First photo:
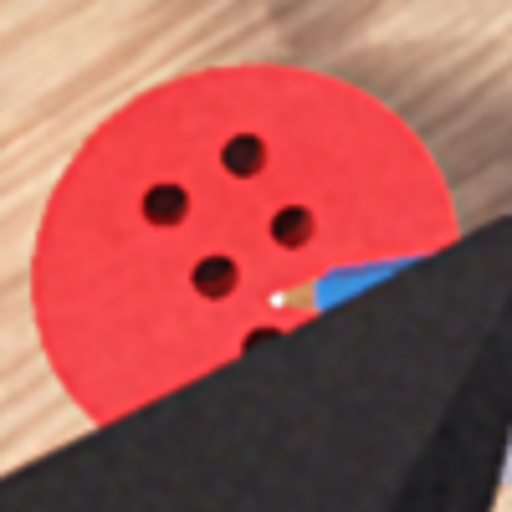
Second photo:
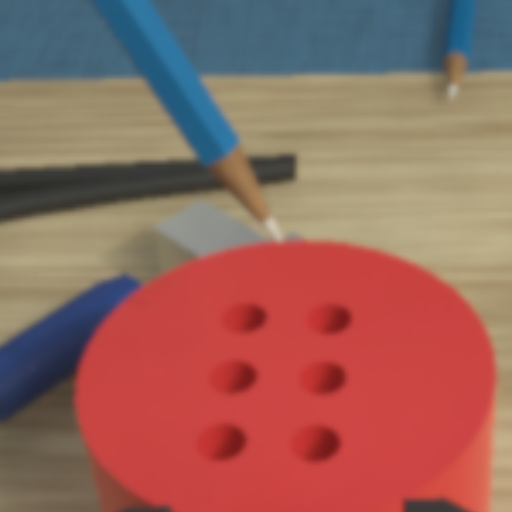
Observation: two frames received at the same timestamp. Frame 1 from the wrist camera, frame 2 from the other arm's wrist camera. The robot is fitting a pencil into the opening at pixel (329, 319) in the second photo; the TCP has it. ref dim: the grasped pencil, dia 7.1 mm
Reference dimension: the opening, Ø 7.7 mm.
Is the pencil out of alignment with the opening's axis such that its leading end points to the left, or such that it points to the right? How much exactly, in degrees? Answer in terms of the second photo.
right, 26 degrees

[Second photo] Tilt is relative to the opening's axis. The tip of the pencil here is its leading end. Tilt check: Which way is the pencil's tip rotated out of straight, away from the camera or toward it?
The tip is rotated 8° toward the camera.

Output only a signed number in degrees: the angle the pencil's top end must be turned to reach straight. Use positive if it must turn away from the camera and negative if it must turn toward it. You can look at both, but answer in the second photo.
-8

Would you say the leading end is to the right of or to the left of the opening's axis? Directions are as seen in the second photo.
left

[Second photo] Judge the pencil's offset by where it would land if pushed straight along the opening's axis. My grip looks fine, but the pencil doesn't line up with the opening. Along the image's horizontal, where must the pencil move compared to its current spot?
To the right of it.

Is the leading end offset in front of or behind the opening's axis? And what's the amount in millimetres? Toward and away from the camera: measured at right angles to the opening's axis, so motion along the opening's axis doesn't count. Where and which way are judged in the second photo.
in front, 9.5 mm

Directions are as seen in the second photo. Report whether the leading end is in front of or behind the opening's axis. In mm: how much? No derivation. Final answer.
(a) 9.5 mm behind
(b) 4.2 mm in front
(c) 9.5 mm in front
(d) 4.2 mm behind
c

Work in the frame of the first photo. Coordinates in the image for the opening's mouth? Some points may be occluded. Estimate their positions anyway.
(264, 347)

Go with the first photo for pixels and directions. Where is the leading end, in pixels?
(272, 300)

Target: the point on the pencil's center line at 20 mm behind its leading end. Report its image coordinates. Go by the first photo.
(347, 290)

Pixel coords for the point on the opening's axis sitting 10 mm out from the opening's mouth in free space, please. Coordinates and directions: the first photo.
(270, 359)

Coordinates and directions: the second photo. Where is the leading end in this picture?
(279, 240)

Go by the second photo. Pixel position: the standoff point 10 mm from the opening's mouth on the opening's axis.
(326, 271)

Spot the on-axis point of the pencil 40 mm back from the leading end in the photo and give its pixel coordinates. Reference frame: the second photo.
(125, 9)

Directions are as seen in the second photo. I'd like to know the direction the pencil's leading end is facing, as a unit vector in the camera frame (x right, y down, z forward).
[0.47, 0.71, 0.52]

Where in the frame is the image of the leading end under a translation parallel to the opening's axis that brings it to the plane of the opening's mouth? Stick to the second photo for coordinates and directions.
(291, 361)

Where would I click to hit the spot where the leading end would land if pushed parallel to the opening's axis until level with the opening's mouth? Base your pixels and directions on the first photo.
(258, 277)

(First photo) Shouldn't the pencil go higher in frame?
No

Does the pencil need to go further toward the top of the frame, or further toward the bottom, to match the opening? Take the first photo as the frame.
Further toward the bottom
